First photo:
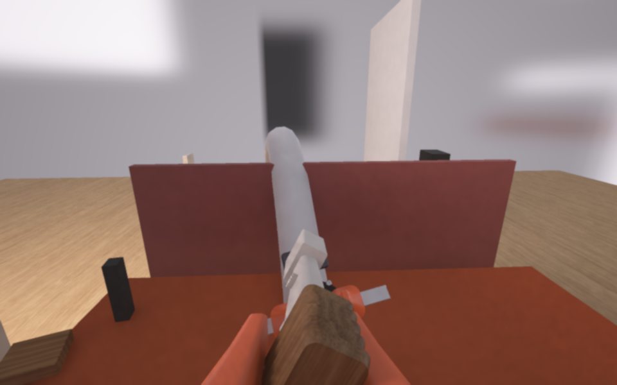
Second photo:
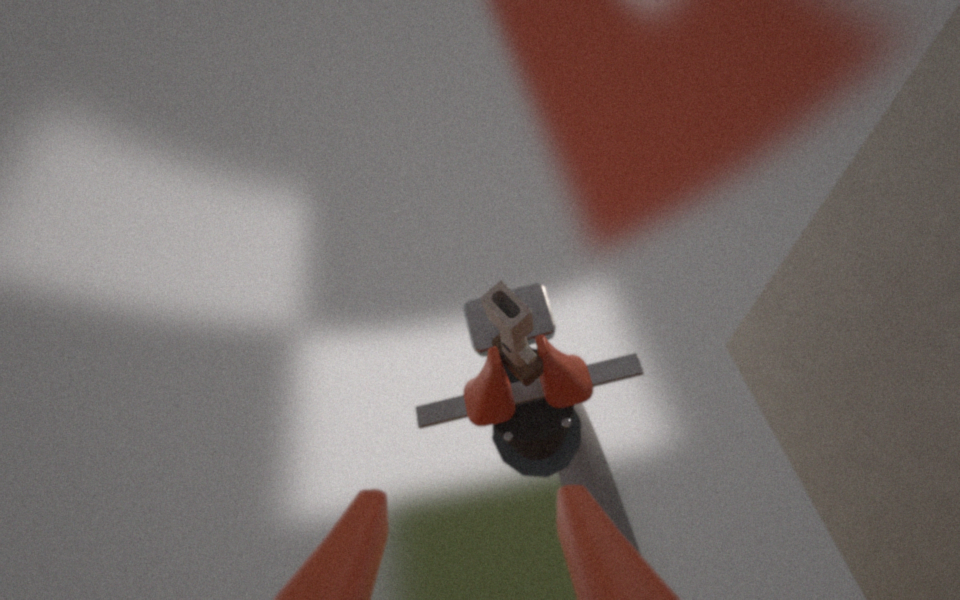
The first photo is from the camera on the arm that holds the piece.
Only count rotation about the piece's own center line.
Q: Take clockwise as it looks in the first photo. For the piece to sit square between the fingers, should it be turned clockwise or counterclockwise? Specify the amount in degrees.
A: counterclockwise, 28°
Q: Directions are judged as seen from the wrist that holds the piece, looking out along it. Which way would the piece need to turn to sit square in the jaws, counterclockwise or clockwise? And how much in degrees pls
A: counterclockwise, 28°
